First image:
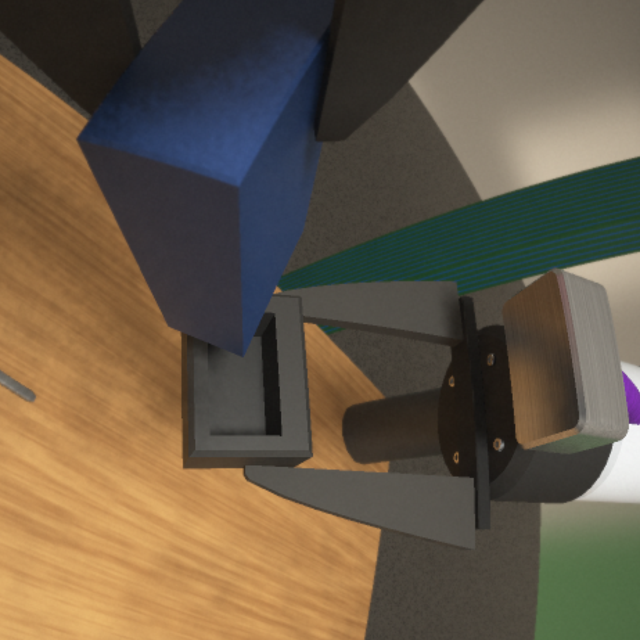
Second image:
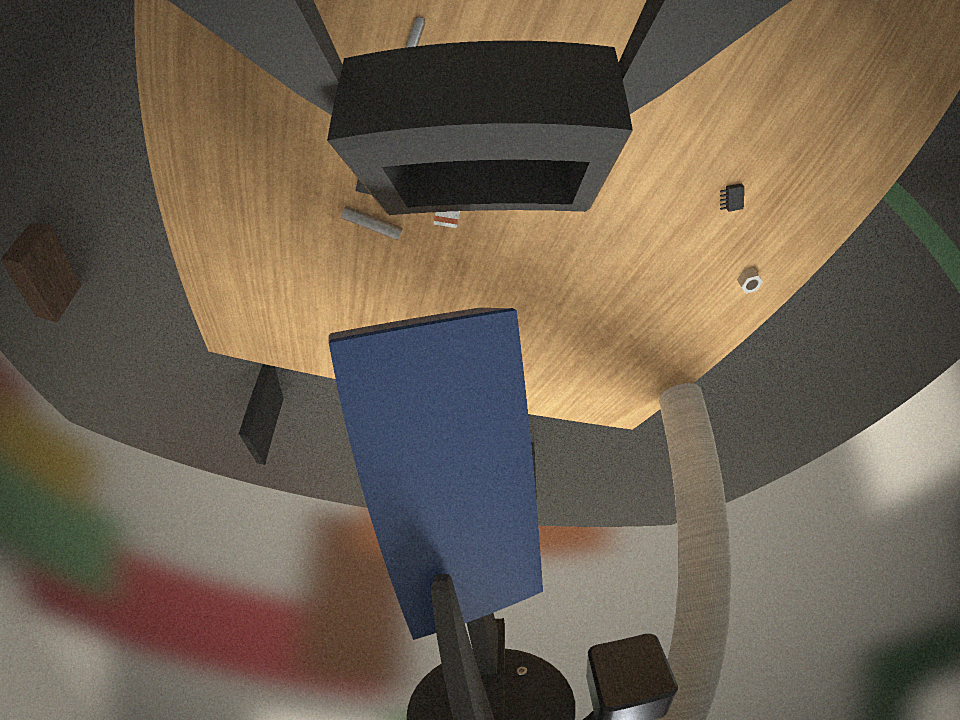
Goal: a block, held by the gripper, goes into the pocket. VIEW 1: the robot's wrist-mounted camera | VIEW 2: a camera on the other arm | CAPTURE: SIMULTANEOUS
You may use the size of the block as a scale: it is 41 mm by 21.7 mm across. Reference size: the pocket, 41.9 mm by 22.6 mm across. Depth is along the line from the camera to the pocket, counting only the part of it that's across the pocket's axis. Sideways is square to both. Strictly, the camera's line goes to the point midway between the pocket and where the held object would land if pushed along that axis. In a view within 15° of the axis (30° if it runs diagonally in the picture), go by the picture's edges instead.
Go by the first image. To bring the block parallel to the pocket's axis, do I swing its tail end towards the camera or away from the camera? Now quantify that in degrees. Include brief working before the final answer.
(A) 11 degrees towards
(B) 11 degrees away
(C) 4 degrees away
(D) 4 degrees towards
Tip at [237, 276]
50 mm back along its center line: [232, 177]
If it were straight, that would be at [285, 156]
The difference has a component of 36.1 px towards the camera
At about 3.77 px/mm, that's 36.1 / 3.77 = 9.6 mm
Its tail end leans asin(9.6 / 50) = 11° that way, so its tip points away from the camera
Final answer: B
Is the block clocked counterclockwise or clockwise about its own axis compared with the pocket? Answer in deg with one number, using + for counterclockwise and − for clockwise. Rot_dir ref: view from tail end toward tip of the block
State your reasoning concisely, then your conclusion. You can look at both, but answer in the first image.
Across its tip, its midline runs from [203, 263] to [272, 290]
Matched to the pocket, that would run from [199, 277] to [275, 275]
So it's rolled about 25° clockwise
Final answer: -25
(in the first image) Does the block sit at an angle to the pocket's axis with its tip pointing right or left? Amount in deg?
right, 8 degrees
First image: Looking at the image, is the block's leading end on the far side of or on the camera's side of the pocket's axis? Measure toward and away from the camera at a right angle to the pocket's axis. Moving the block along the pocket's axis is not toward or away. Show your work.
The first image: tip at [237, 276], pocket at [243, 370]
The second image: tip at [415, 320], pocket at [487, 184]
Let g be the gap along the axis, d the offset away from the first image's camera, and s the offset to the right in the first image
s ≈ -13.4 mm
In the first image it looks 21.5 mm out along the axis: 0.38 g + 0.92 d + 0.1 s = 21.5
In the second image it looks 30.3 mm out along the axis: 0.9 g - 0.17 d - 0.41 s = 30.3
Solving: g = 29.9 mm, d = 12.5 mm
Final answer: far side
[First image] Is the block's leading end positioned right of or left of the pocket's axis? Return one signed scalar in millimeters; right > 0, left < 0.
-13.4
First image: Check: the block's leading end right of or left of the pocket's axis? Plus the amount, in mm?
left, 13.4 mm
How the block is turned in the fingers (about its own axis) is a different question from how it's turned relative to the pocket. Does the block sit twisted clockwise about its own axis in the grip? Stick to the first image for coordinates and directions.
yes
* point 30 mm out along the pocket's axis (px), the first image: [265, 333]
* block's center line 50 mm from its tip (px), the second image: [448, 508]
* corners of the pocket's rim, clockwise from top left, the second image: [381, 167], [589, 162], [572, 204], [407, 207]
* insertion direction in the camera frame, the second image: [0.00, -1.00, 0.00]
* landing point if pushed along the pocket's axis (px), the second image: [419, 199]
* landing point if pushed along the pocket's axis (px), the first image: [220, 321]
